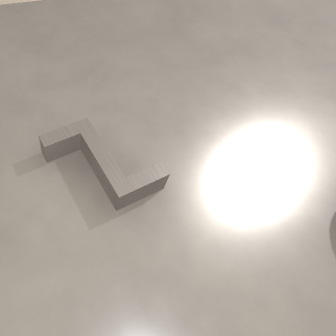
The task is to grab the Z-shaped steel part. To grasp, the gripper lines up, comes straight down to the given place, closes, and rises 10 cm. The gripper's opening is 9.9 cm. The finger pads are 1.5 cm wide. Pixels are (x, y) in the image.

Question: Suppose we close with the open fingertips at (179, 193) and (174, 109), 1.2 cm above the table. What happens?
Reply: The fingers miss it, and close on air.
